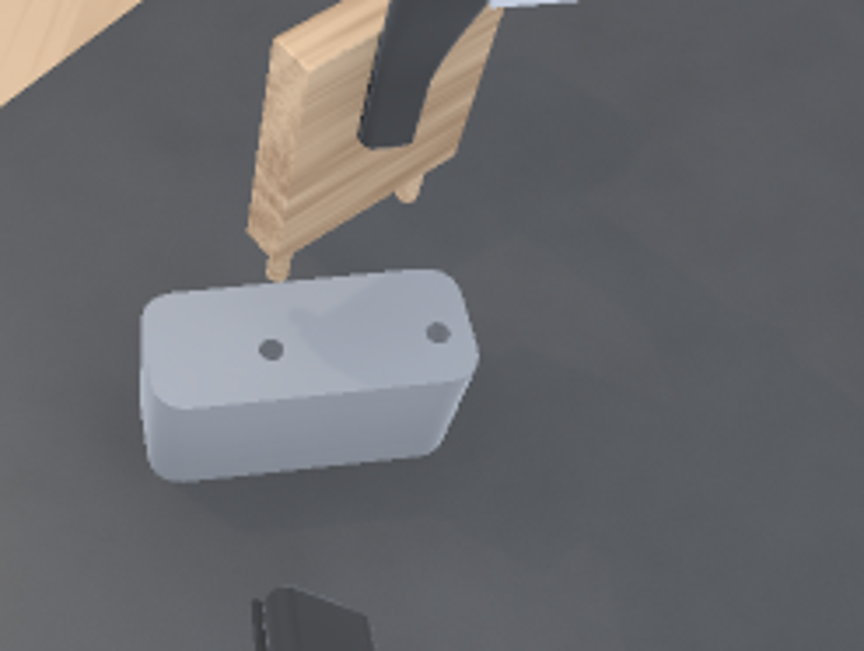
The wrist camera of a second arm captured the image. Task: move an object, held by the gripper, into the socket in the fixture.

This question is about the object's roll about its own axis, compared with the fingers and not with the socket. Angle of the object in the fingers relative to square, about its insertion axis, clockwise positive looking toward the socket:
-29.0°
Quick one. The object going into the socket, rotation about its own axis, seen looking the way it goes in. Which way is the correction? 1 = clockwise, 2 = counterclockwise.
1
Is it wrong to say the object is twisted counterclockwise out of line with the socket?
No
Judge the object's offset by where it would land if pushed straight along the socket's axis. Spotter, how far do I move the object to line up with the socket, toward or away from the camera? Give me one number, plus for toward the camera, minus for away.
+20.1 mm
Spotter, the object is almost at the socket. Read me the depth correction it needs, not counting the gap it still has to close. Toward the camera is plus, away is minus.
+20.1 mm
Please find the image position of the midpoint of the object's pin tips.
(342, 234)
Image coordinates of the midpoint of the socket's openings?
(355, 341)
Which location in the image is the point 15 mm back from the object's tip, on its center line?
(353, 190)
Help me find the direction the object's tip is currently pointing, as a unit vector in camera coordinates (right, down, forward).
[-0.02, 0.47, 0.88]
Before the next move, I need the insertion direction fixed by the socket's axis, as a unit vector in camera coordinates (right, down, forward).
[-0.01, 0.46, 0.89]
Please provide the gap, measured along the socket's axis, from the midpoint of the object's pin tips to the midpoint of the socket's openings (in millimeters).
10.4
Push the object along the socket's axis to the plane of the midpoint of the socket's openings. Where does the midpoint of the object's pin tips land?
(335, 262)
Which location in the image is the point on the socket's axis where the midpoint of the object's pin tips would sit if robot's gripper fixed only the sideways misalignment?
(362, 315)
